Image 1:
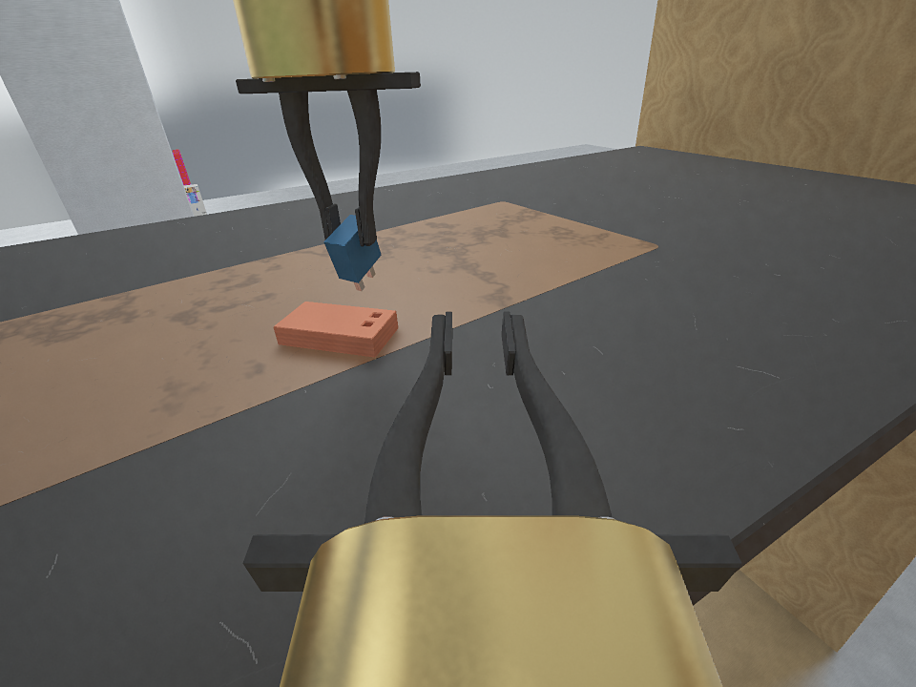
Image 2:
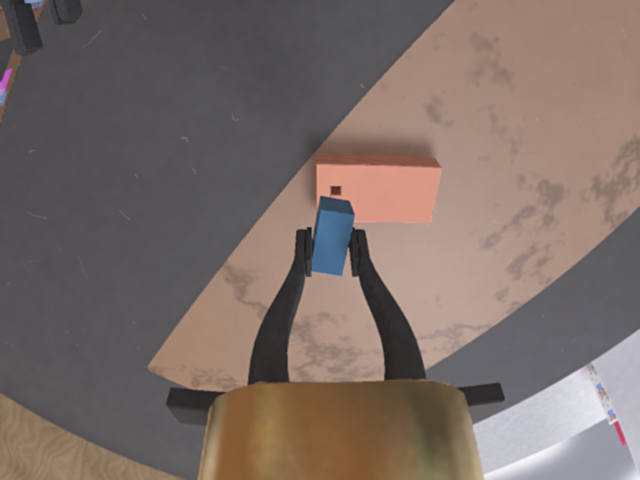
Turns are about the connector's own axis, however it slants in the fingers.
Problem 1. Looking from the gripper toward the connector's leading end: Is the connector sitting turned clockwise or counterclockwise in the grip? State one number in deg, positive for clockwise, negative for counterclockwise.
10

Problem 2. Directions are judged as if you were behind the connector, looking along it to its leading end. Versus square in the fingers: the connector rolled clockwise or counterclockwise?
Clockwise

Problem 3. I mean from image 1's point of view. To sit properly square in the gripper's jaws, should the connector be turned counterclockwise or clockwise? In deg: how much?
Counterclockwise, 10°
